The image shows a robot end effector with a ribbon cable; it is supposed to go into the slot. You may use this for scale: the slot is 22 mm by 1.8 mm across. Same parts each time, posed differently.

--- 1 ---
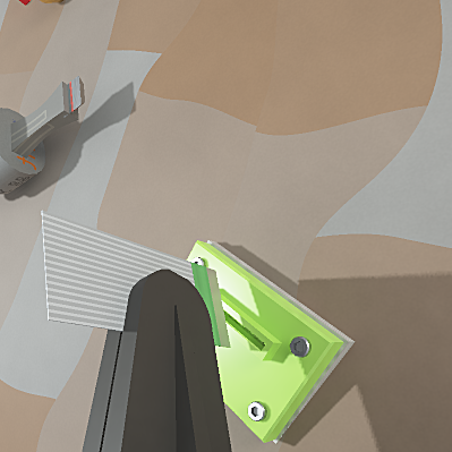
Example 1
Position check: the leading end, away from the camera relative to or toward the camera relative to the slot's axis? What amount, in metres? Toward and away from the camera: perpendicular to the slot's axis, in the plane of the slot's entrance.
0.0010 m away
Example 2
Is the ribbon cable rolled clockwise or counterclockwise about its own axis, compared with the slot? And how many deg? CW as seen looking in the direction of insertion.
37 deg clockwise
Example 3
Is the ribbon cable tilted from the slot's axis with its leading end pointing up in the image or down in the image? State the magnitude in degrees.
5 deg down
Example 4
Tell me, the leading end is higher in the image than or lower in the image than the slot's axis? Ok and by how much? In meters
0.0031 m higher
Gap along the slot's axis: 0.0031 m

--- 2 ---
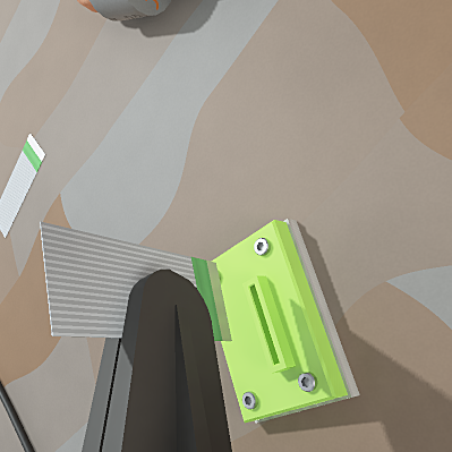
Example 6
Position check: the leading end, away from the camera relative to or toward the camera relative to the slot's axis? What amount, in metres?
0.0027 m away
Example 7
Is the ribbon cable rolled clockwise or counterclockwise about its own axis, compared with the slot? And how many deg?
5 deg clockwise
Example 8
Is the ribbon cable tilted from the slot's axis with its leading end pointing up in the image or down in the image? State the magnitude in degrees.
4 deg down
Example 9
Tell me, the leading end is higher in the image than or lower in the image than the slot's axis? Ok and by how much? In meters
0.0058 m higher
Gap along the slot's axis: 0.0126 m

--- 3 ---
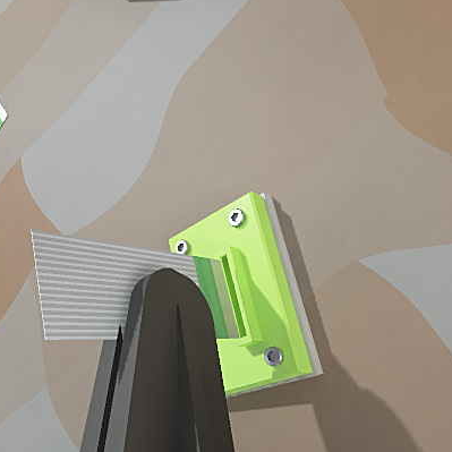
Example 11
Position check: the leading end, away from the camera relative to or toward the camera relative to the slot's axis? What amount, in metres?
0.0016 m toward
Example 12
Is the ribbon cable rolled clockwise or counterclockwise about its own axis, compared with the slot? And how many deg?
0 deg
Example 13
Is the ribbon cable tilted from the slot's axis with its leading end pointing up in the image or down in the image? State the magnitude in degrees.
2 deg up
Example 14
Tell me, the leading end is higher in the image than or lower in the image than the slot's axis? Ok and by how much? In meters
0.0009 m lower
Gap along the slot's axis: 0.0035 m

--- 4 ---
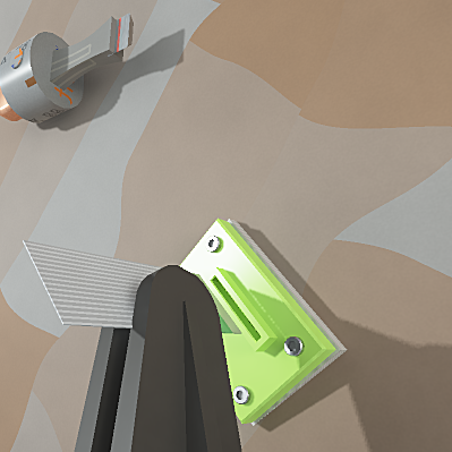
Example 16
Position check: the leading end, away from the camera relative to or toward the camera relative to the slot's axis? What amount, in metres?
0.0003 m away
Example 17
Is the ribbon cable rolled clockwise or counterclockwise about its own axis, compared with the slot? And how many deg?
0 deg
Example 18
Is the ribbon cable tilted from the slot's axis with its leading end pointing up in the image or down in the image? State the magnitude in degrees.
1 deg up
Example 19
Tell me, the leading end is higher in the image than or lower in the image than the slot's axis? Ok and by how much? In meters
0.0006 m higher
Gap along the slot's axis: 0.0065 m

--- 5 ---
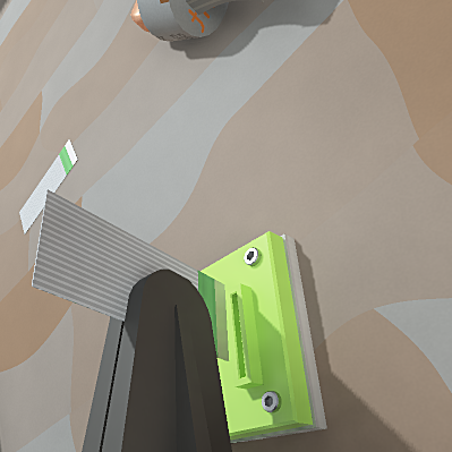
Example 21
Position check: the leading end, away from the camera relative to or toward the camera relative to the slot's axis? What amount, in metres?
0.0013 m away
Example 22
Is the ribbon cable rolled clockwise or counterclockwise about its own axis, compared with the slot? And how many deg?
1 deg counterclockwise
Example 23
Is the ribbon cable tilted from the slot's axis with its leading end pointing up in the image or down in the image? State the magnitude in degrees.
6 deg down
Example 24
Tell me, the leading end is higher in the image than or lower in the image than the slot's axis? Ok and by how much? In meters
0.0021 m higher
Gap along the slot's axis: 0.0035 m

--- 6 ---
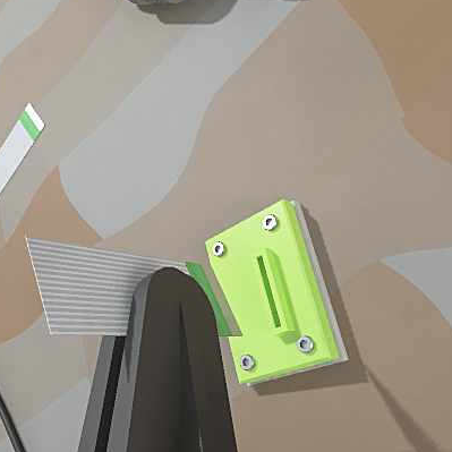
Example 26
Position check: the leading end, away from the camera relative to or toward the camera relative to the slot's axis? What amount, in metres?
0.0028 m toward
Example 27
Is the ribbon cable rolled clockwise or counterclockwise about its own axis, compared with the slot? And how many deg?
12 deg counterclockwise
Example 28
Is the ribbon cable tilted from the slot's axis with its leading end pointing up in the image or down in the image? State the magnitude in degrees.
2 deg up
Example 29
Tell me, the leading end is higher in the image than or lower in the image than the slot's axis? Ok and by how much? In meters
0.0041 m lower
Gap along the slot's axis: 0.0236 m

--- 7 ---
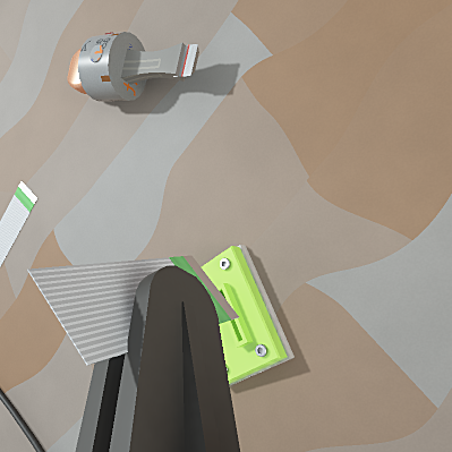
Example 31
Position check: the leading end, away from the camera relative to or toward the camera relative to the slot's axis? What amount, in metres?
0.0326 m toward
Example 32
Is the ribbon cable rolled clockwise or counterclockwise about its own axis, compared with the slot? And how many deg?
12 deg counterclockwise
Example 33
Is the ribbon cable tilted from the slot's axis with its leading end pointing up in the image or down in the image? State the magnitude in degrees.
8 deg up
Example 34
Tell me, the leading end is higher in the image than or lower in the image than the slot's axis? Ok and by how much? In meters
0.0088 m higher
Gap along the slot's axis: 0.0562 m

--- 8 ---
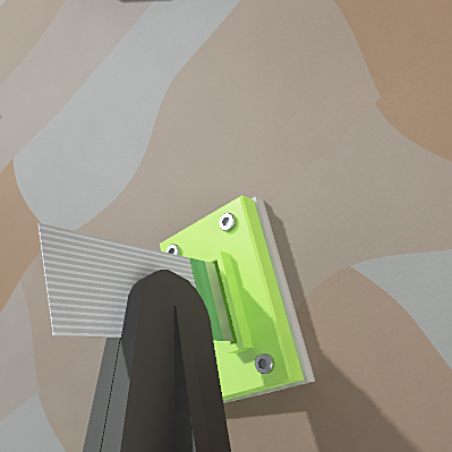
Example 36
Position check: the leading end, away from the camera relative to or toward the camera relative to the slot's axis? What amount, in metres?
0.0000 m
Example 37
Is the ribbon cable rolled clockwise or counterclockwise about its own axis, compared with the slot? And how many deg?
0 deg
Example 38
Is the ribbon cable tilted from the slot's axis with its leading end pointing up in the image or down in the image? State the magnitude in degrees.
0 deg
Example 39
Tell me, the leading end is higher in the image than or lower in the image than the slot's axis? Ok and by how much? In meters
0.0000 m
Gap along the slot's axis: 0.0002 m
